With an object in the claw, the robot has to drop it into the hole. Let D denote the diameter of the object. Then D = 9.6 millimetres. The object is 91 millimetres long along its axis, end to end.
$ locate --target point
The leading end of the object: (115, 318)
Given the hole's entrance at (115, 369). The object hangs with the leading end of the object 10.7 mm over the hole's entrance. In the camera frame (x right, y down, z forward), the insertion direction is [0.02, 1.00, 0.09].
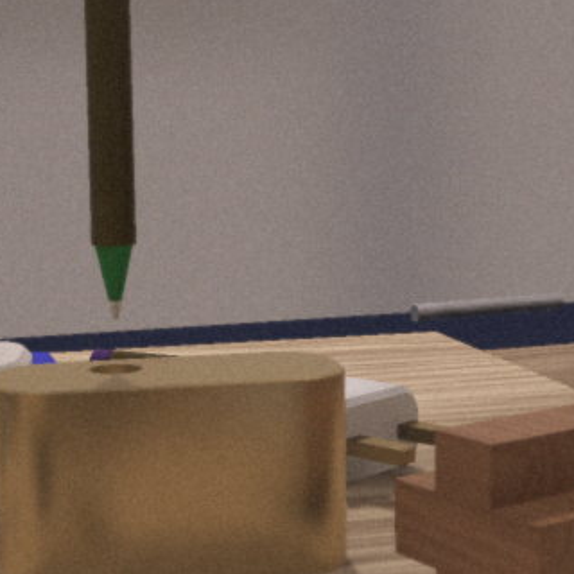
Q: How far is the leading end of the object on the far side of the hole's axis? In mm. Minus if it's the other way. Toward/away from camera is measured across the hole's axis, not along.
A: 0.7

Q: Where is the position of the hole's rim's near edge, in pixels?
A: (115, 374)

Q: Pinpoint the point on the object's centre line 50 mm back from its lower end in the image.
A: (109, 83)

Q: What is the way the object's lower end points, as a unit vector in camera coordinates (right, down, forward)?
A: [0.02, 1.00, 0.09]

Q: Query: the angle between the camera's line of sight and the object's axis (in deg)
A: 81°

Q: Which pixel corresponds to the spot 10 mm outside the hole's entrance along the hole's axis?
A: (114, 322)

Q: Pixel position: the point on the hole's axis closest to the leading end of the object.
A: (114, 319)

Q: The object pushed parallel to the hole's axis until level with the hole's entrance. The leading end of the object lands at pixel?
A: (116, 368)

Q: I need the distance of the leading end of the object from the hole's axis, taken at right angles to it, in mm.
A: 0.8 mm
